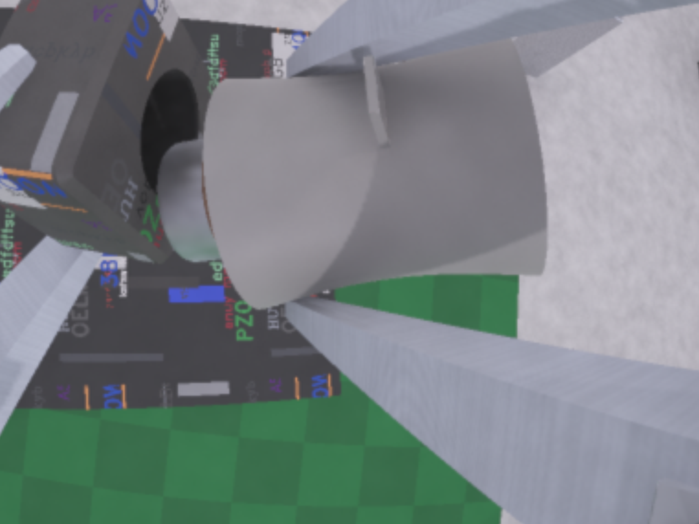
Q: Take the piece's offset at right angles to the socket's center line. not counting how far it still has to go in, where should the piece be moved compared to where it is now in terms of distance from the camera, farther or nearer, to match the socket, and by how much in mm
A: nearer, 1.9 mm

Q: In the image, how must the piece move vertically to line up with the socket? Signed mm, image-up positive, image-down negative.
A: +17.6 mm

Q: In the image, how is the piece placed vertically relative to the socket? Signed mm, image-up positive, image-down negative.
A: -17.6 mm

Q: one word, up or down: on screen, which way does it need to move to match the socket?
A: up

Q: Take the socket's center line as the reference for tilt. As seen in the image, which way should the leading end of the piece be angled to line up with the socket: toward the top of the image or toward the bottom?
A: top

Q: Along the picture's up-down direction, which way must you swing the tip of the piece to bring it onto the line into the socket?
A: Upward
